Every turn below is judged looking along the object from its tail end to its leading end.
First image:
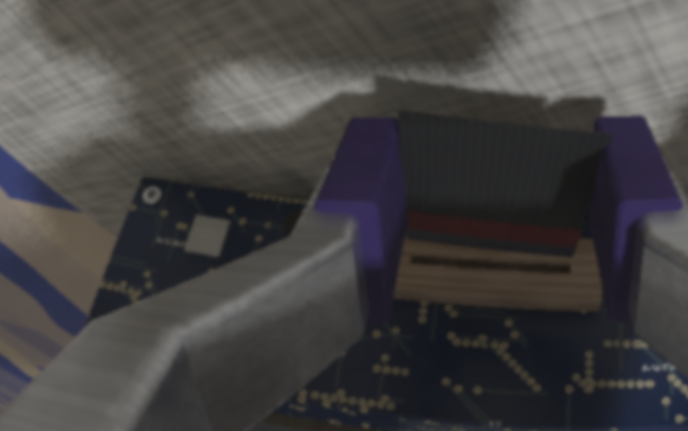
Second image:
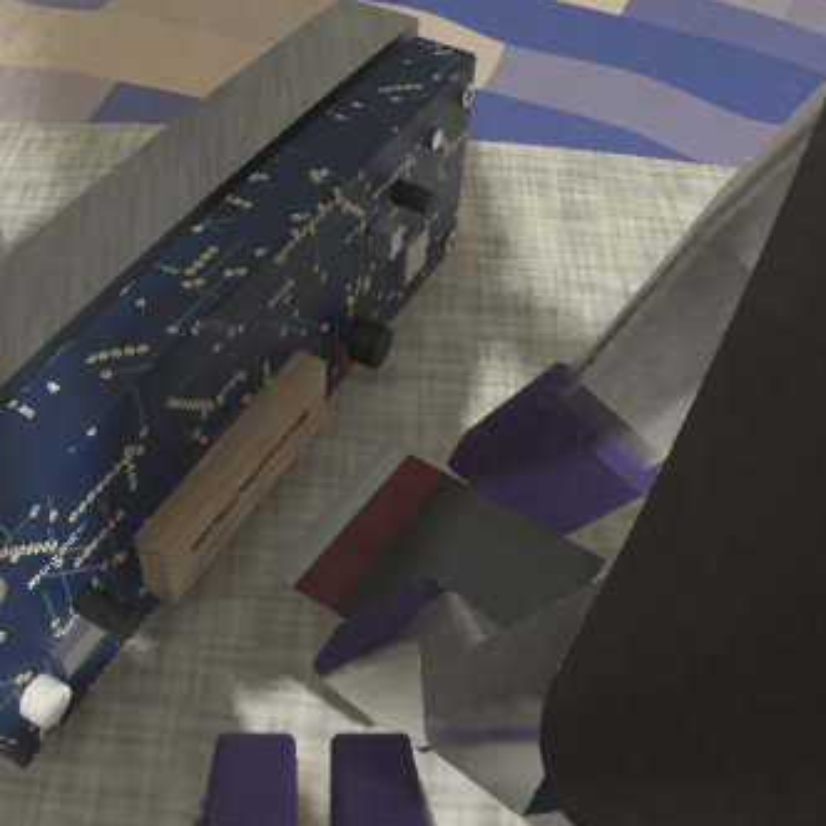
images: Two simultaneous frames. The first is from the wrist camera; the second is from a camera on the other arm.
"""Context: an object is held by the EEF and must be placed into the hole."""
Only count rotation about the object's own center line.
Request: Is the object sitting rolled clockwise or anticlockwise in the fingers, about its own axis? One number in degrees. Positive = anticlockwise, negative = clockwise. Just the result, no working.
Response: -5.4
